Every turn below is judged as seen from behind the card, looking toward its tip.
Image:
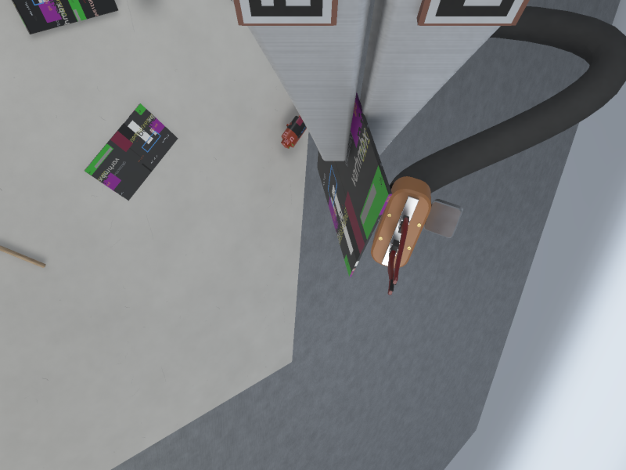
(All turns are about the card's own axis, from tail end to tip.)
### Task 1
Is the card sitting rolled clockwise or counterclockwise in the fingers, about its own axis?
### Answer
counterclockwise
